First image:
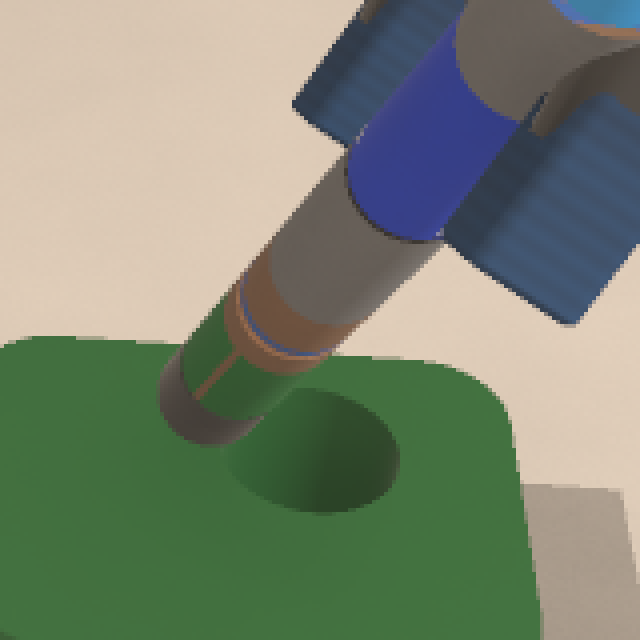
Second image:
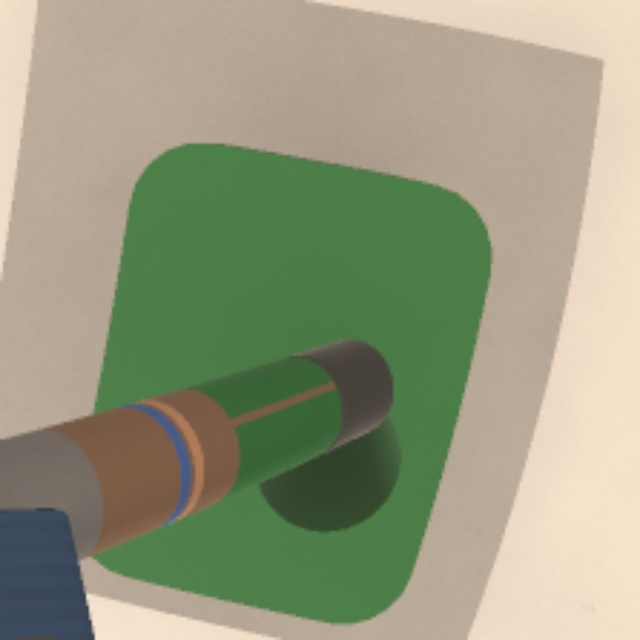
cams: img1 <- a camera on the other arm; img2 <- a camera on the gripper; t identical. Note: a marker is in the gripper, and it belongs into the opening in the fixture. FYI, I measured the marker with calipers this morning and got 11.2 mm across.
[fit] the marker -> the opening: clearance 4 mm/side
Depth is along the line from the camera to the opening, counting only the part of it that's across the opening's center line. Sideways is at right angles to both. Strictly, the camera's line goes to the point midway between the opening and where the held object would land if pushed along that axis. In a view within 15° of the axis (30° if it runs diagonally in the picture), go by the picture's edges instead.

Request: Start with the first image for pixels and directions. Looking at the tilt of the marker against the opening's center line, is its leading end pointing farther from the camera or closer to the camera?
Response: farther
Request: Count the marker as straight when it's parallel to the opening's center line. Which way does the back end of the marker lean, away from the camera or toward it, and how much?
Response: Toward the camera, 31 degrees.
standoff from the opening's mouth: 6 mm
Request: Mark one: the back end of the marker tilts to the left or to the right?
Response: right
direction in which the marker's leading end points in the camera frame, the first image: [-0.01, 0.26, 0.97]
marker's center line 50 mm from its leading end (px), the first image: (326, 270)
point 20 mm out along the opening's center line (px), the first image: (337, 312)
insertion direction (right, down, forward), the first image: [0.02, 0.74, 0.67]
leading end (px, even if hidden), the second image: (356, 385)
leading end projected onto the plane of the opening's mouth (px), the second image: (351, 373)
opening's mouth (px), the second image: (328, 461)
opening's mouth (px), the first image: (309, 448)
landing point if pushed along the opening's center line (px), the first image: (200, 439)
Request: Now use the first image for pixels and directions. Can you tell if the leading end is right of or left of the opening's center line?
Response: left
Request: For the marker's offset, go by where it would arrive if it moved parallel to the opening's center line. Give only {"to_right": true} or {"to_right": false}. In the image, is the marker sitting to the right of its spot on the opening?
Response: {"to_right": false}
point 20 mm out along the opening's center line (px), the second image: (337, 517)
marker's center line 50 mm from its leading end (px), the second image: (67, 492)
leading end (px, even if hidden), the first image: (207, 397)
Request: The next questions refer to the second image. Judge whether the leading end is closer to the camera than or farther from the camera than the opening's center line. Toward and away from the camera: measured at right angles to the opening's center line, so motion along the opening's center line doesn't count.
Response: closer
